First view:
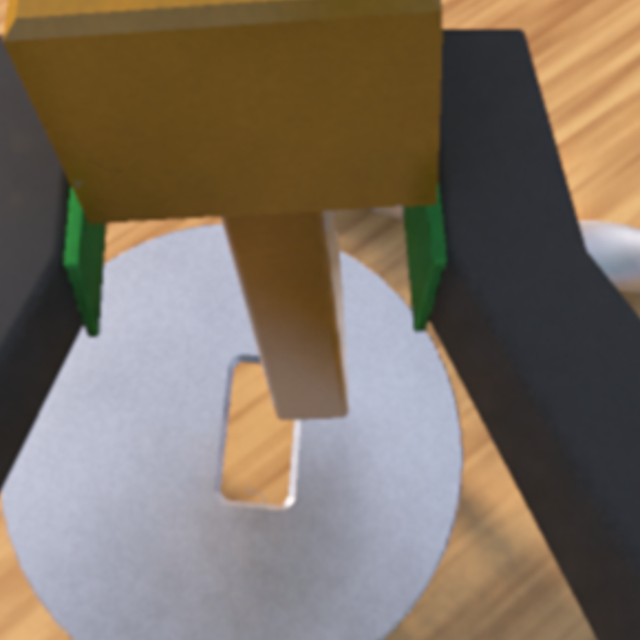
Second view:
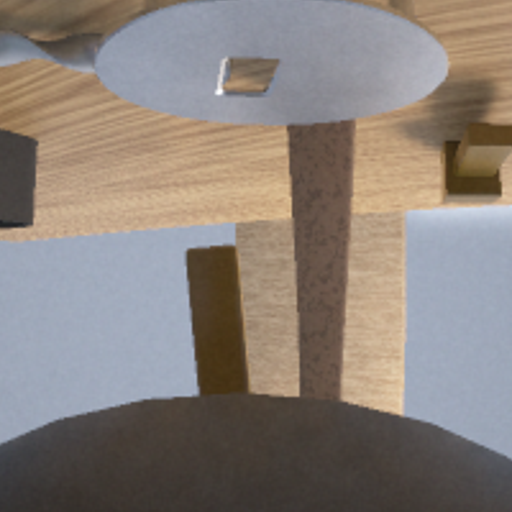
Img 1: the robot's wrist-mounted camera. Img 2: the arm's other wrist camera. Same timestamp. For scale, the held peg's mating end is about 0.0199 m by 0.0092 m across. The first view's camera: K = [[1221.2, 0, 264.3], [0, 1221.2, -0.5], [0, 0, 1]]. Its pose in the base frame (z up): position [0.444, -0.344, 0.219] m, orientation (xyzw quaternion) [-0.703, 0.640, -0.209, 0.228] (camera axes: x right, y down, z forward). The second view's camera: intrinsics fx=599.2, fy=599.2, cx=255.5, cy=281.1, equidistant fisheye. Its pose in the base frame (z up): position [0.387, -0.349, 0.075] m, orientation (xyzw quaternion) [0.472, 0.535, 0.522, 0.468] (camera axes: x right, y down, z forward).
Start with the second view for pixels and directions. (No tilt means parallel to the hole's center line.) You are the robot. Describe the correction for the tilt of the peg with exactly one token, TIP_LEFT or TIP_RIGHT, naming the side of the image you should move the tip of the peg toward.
TIP_RIGHT
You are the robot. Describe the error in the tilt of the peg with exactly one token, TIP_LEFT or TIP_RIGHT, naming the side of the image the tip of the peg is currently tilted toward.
TIP_LEFT
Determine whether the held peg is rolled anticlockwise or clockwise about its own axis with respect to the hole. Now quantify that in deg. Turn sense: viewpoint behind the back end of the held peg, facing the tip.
anticlockwise, 6°
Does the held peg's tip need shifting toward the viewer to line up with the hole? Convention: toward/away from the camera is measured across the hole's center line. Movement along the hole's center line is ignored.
yes
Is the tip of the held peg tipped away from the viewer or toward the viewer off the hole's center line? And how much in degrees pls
toward, 1°
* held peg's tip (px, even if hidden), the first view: (309, 343)
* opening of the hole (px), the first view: (260, 429)
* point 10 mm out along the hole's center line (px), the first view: (260, 408)
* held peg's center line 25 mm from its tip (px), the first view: (294, 260)
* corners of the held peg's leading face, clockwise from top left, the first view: (277, 276), (337, 273), (345, 414), (280, 417)
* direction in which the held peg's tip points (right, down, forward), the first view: [0.10, 0.60, 0.80]
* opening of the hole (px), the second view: (248, 78)
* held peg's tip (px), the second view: (213, 249)
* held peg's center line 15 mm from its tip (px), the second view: (220, 327)
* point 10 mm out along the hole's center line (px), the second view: (248, 126)
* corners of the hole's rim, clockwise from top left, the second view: (227, 58), (281, 61), (266, 96), (220, 94)
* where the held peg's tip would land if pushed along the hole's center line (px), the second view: (216, 79)
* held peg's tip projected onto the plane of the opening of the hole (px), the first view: (302, 425)
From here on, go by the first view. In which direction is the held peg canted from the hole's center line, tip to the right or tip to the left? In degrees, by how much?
right, 6°
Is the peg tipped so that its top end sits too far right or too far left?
left
